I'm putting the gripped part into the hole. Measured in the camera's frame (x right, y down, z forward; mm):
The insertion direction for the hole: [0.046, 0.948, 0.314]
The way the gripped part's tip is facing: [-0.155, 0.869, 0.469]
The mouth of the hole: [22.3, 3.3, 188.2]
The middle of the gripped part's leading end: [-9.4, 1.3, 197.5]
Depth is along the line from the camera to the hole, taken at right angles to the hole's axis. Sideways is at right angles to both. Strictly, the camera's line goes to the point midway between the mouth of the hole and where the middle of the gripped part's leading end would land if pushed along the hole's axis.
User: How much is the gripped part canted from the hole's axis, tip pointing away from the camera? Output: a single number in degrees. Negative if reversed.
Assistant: 10

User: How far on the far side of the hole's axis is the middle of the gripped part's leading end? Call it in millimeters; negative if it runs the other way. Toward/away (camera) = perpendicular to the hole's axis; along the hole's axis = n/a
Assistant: 9

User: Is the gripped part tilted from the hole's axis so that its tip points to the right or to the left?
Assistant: Left

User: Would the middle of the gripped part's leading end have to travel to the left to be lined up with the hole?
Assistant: No
